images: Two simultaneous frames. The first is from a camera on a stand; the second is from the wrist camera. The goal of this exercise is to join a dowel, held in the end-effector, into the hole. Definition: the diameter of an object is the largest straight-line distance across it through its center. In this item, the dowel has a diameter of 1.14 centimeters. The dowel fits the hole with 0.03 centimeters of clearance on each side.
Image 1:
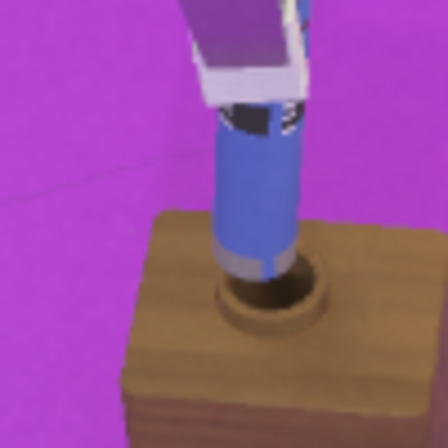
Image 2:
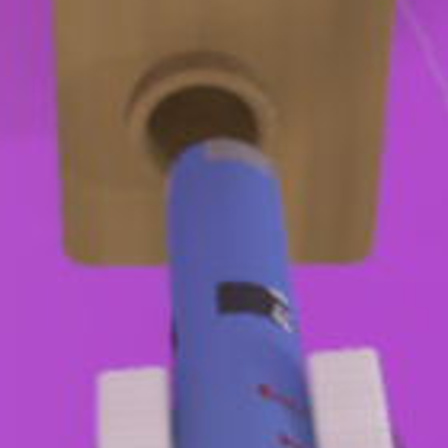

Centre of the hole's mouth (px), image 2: (202, 139)
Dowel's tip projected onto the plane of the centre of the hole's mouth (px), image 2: (218, 155)
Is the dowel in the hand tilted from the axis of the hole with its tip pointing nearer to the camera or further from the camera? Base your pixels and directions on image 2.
Further
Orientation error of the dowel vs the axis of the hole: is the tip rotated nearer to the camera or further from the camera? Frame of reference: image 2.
Further
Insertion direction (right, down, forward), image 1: [-0.06, 0.60, 0.80]
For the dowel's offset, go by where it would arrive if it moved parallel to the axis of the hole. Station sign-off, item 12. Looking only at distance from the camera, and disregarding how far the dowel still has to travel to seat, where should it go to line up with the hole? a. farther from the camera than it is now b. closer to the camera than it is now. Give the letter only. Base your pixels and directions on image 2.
b
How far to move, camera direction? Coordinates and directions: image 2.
2.0 mm toward the camera.
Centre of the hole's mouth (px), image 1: (271, 275)
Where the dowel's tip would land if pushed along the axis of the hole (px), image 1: (256, 283)
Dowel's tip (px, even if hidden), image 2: (220, 184)
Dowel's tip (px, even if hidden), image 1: (253, 256)
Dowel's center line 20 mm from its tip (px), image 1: (258, 156)
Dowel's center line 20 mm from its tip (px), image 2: (229, 281)
